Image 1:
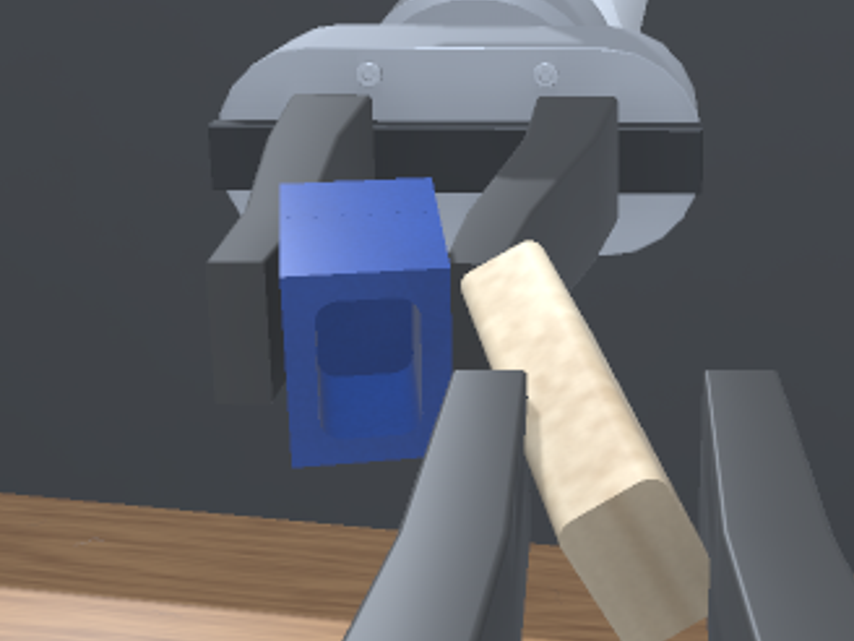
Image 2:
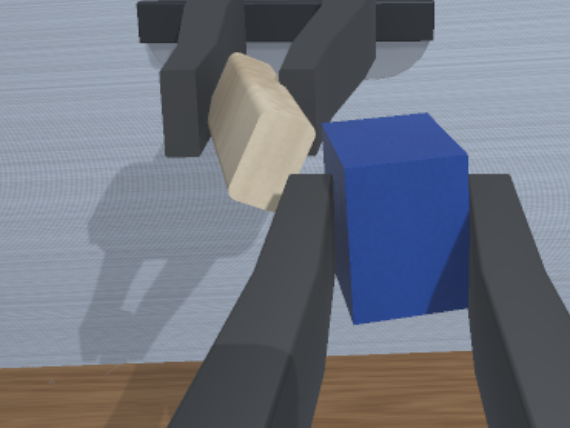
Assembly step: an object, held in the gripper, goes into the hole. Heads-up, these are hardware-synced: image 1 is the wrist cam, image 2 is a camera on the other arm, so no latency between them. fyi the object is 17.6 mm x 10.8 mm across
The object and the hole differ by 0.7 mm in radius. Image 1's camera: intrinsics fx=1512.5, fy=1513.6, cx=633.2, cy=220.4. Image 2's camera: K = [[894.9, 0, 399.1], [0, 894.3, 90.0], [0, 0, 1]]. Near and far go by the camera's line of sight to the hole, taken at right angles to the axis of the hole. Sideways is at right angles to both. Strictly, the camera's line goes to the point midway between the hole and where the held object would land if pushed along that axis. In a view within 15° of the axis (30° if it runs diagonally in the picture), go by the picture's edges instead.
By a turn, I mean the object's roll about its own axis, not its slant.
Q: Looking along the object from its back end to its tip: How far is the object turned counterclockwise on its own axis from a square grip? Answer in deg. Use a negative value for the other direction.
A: 26
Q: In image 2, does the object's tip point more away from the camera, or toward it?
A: toward
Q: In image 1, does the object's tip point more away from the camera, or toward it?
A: away
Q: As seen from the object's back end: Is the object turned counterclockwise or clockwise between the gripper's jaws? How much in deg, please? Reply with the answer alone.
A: counterclockwise, 26 deg
